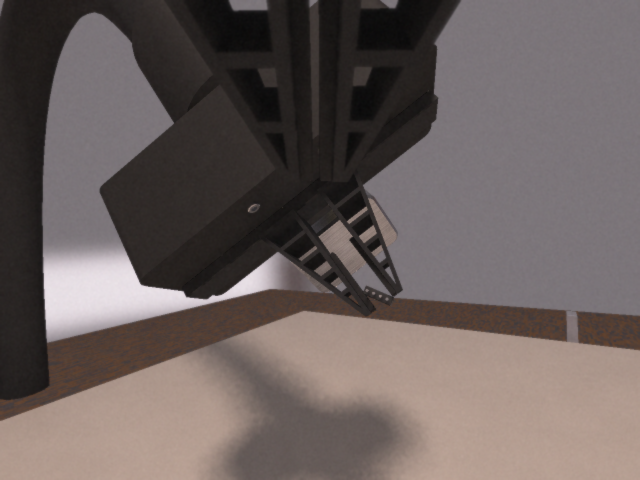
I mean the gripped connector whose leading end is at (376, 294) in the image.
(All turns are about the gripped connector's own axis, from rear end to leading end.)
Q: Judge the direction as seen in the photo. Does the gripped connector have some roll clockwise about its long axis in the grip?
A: No
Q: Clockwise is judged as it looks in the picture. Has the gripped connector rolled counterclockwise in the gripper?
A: Yes
